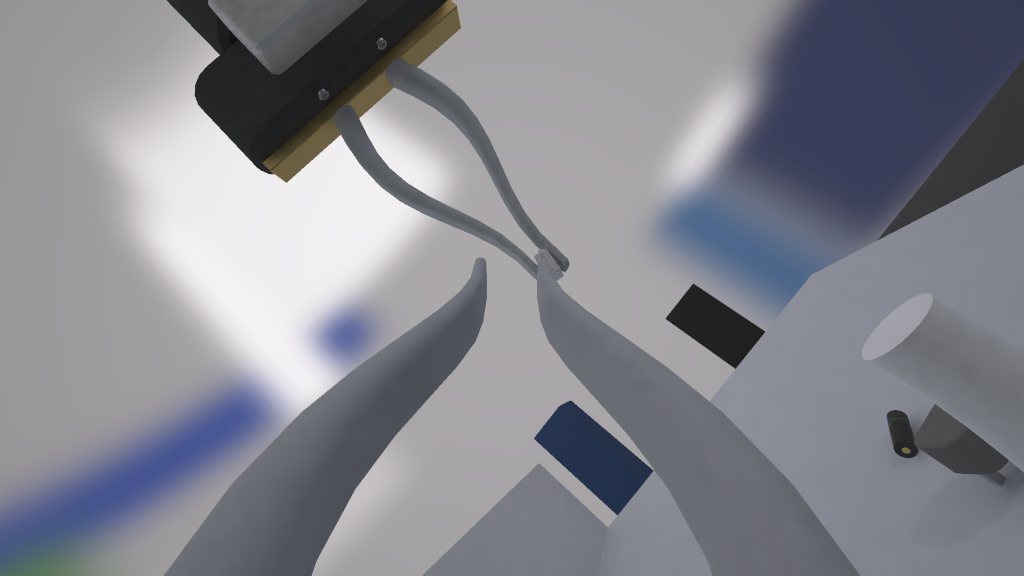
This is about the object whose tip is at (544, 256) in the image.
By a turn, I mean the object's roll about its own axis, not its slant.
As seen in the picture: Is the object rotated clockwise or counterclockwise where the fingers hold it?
clockwise
